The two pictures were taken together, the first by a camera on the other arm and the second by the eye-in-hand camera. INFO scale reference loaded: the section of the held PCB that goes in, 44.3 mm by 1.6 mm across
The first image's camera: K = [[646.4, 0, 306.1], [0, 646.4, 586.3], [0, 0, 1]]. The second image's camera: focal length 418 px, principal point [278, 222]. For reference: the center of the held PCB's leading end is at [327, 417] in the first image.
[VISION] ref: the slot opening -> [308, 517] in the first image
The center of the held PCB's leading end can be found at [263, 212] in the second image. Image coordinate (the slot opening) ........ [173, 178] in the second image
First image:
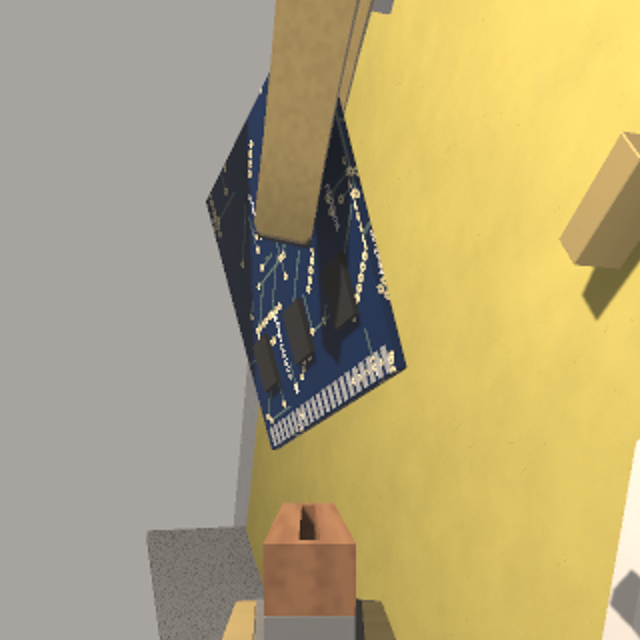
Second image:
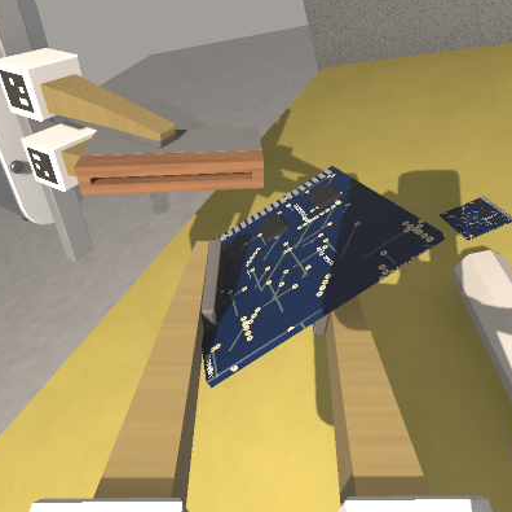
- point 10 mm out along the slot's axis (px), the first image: [308, 441]

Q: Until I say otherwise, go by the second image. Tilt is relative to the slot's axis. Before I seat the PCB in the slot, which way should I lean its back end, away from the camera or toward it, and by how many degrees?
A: Away from the camera, by 16 degrees.

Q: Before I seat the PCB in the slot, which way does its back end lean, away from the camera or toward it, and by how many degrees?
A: Toward the camera, by 16 degrees.

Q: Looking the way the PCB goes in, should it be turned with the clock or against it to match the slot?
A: With it

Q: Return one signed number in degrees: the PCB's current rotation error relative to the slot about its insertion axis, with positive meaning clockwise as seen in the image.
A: -28
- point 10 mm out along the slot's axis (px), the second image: [169, 197]
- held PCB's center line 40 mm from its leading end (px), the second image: [310, 283]

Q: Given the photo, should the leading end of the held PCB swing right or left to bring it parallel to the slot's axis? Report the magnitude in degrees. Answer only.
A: right, 6 degrees
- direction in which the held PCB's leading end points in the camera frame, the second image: [-0.24, -0.34, 0.91]
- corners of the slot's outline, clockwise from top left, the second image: [89, 178], [252, 172], [252, 178], [91, 184]
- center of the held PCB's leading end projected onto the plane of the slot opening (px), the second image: [259, 184]
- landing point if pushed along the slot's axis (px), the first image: [326, 504]
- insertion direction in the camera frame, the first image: [0.00, 0.98, 0.20]

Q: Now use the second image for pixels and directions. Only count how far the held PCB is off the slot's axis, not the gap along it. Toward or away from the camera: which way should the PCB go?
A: Toward the camera

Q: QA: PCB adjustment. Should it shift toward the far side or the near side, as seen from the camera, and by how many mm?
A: Near side, 1.3 mm
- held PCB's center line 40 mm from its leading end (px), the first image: [264, 174]
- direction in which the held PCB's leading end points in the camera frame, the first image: [0.26, 0.96, 0.06]

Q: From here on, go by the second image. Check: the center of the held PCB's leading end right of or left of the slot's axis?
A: right

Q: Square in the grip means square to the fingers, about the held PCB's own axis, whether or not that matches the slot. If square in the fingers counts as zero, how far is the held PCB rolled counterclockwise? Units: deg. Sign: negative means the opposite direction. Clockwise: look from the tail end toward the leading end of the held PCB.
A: 30

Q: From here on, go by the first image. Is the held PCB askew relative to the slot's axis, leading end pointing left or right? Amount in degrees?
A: right, 15 degrees

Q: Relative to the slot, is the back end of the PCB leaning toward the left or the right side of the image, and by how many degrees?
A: Toward the left side, 15 degrees

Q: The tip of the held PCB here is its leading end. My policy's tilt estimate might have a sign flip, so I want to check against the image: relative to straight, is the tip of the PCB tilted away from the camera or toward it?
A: The tip is tilted toward the camera.

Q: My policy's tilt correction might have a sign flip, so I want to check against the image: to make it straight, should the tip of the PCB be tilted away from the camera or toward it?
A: The tip should be tilted away from the camera.
